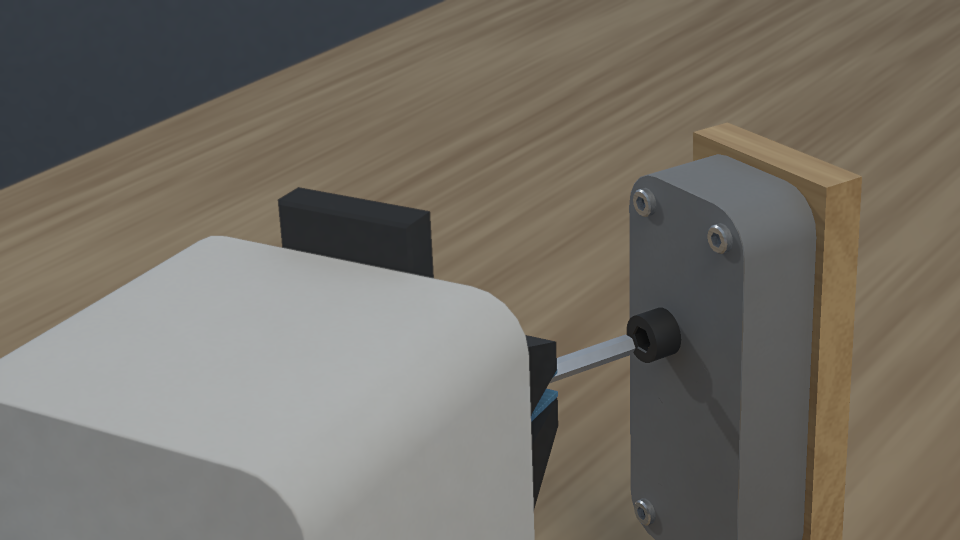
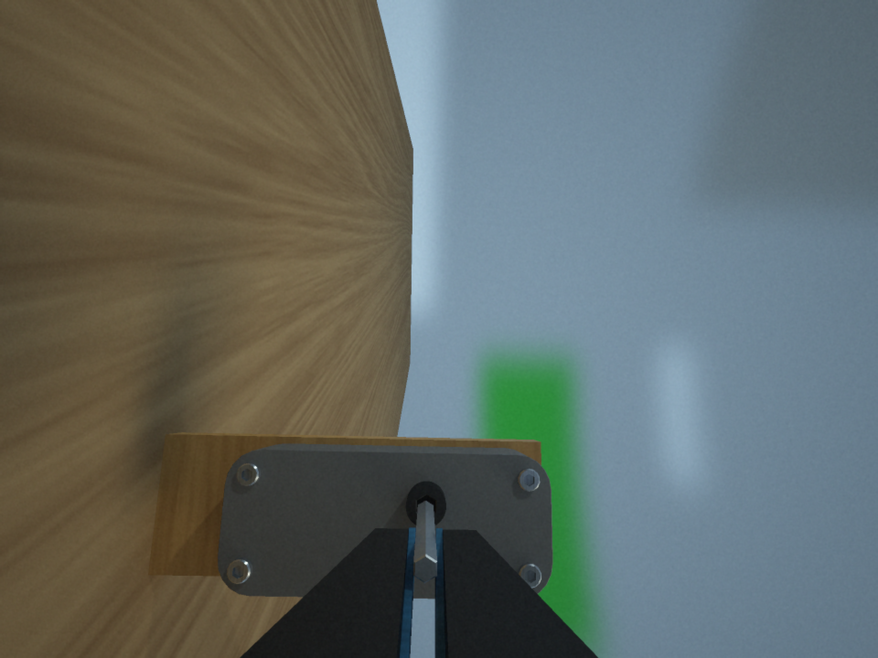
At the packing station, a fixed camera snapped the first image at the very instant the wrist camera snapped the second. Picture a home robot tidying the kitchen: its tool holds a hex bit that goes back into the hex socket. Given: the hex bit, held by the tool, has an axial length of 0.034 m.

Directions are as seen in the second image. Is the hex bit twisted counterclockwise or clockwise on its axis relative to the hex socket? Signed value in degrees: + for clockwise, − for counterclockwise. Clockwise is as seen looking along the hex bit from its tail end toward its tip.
0

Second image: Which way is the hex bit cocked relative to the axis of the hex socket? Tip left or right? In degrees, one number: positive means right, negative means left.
0
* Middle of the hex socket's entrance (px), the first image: [641, 339]
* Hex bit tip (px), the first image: [629, 344]
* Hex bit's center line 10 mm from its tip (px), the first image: [584, 359]
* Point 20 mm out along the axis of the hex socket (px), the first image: [549, 371]
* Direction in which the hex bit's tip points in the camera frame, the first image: [0.83, -0.25, 0.49]
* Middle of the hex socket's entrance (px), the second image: [426, 506]
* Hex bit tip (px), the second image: [425, 509]
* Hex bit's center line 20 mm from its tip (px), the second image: [425, 538]
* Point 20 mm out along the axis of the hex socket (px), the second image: [425, 532]
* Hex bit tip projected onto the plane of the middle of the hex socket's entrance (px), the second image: [425, 506]
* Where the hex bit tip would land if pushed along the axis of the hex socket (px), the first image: [641, 340]
